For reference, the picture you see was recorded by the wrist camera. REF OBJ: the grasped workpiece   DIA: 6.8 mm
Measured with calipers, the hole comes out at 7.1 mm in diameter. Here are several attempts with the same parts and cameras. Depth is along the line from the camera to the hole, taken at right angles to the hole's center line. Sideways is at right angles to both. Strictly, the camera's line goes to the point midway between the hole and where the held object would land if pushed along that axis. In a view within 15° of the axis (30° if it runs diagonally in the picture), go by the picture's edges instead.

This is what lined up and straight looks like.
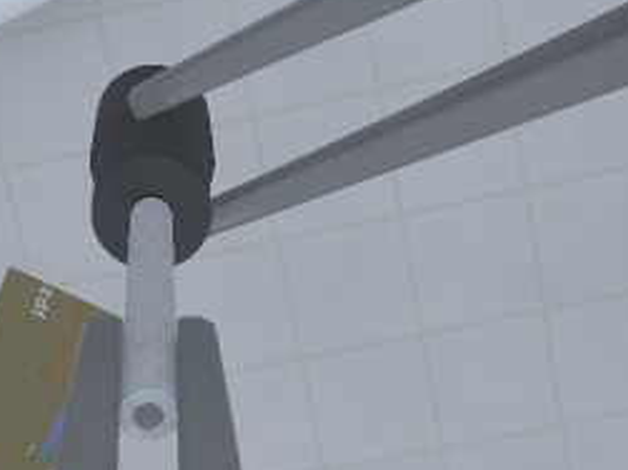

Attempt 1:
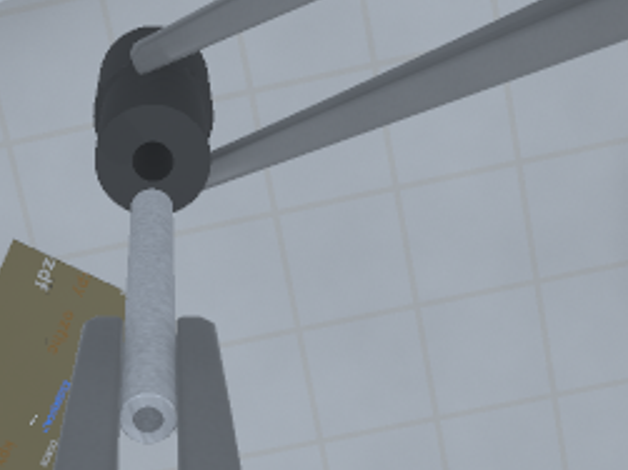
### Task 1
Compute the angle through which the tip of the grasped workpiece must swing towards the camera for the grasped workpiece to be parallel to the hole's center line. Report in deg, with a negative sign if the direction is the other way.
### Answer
-2
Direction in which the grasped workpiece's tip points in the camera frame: [-0.02, -0.46, 0.89]

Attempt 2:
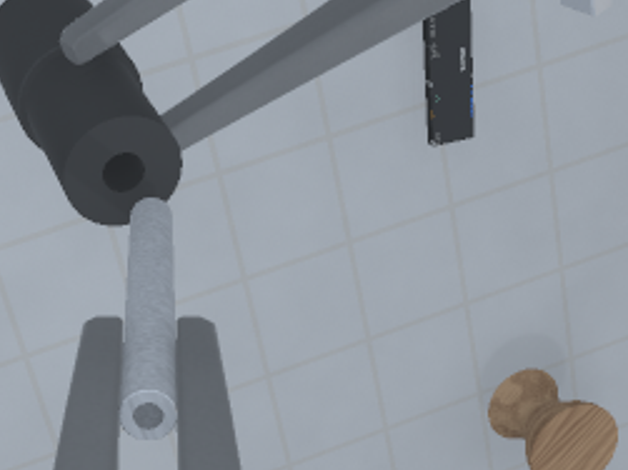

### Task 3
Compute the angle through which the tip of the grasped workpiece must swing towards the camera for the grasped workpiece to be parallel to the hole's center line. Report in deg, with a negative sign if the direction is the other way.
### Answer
+18
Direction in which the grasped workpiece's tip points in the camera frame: [-0.03, -0.44, 0.90]

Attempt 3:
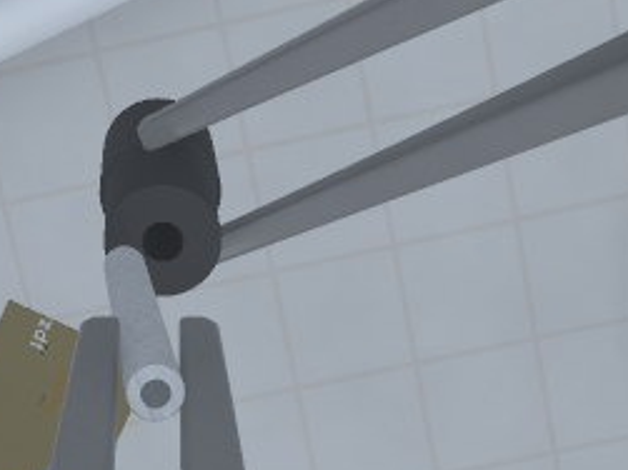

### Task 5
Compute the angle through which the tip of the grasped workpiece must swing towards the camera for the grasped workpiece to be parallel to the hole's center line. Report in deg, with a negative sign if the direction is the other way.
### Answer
+8
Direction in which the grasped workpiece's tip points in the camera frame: [-0.11, -0.28, 0.95]

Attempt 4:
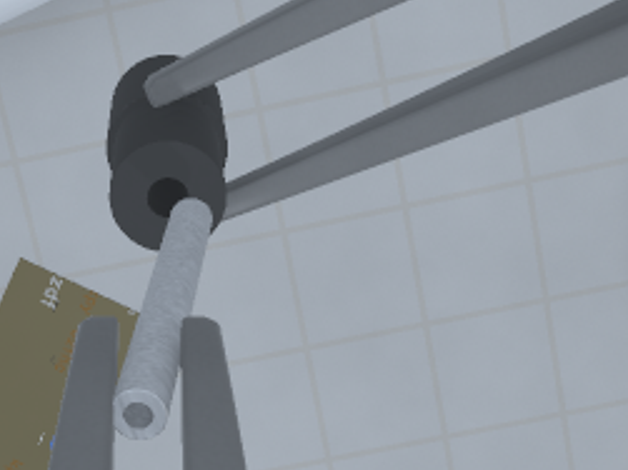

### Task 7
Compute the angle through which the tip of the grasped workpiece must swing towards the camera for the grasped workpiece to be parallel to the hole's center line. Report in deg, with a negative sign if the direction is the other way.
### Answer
0
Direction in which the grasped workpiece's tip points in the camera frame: [0.09, -0.43, 0.90]

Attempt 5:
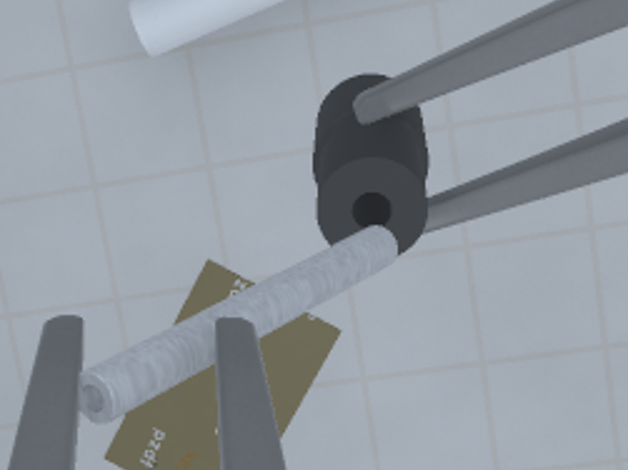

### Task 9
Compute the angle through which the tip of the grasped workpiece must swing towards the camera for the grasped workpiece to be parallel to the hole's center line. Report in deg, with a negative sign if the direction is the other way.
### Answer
+5
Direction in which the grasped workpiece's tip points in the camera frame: [0.62, -0.33, 0.71]

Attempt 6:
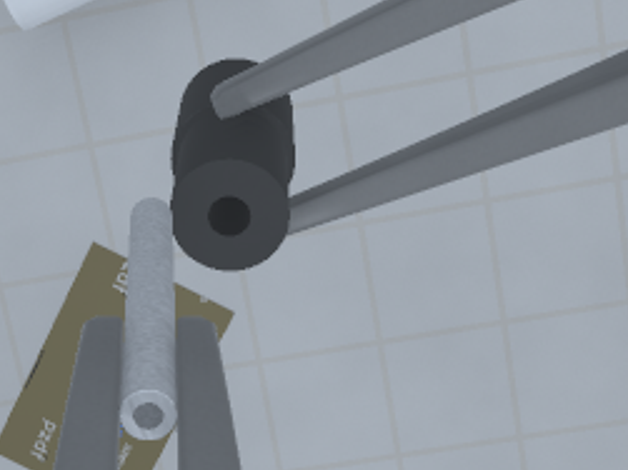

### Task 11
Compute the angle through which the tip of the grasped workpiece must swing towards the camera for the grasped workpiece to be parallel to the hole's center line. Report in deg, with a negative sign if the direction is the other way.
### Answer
+2
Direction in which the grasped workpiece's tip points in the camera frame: [-0.03, -0.44, 0.90]

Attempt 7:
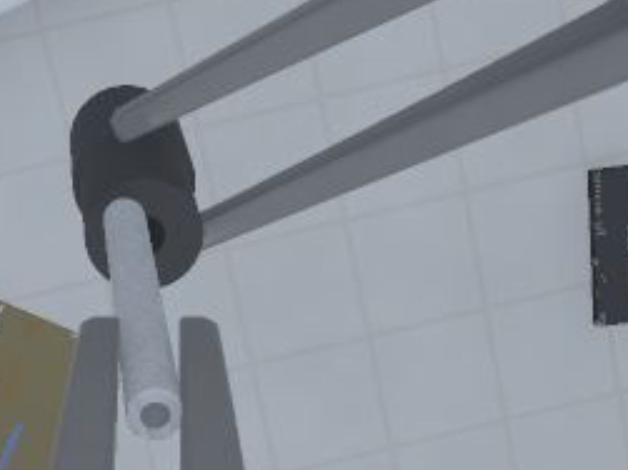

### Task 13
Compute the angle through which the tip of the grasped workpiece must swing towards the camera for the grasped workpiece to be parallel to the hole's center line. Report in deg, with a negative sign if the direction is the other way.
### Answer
0
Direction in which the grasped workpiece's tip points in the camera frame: [-0.11, -0.43, 0.89]
